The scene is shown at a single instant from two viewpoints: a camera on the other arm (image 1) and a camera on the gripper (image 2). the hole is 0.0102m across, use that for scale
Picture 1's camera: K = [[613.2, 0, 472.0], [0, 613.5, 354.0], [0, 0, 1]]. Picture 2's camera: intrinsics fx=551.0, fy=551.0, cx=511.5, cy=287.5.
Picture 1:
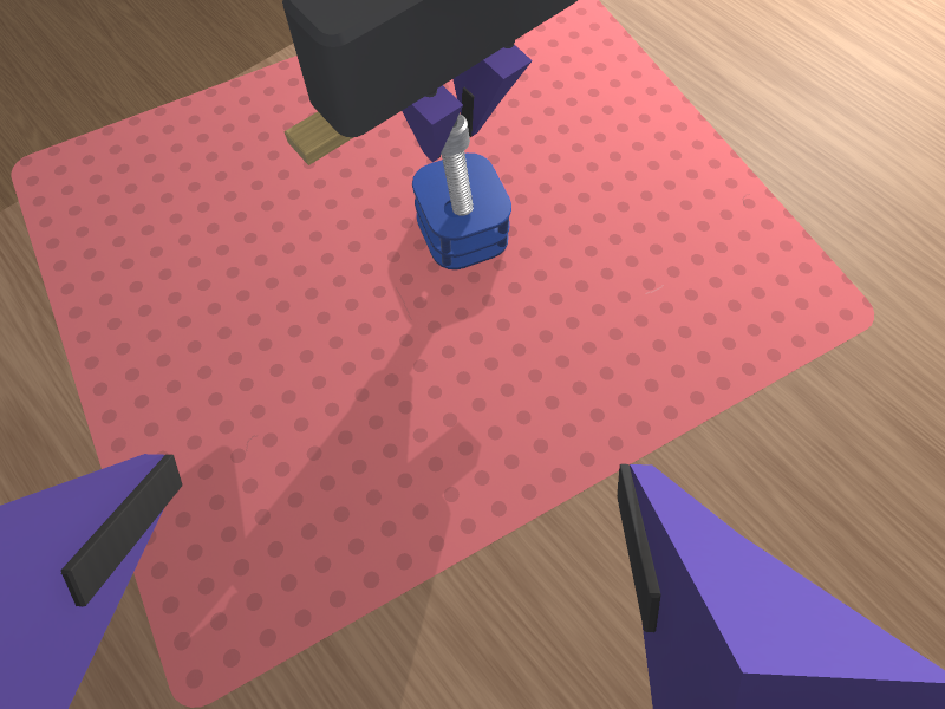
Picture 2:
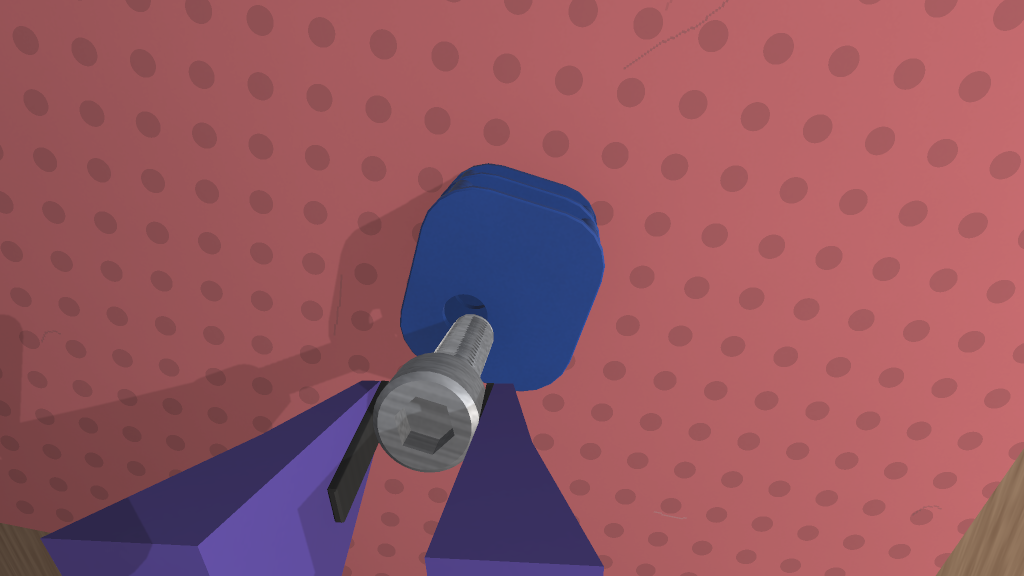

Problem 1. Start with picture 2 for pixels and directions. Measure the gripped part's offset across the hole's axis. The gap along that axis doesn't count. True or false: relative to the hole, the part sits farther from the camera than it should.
True
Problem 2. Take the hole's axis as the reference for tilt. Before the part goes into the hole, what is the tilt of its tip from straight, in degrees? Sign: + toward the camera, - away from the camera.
-11°
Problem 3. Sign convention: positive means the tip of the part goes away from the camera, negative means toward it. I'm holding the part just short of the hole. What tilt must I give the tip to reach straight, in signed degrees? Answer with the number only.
-11
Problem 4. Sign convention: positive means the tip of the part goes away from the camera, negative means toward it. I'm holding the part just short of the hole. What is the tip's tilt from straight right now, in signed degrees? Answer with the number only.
11
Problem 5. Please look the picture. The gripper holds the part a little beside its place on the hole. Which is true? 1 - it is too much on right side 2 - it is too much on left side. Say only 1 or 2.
1
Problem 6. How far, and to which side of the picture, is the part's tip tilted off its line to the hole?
3° to the right
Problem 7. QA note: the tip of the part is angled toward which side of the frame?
Right
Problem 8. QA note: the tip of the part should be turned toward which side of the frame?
Left
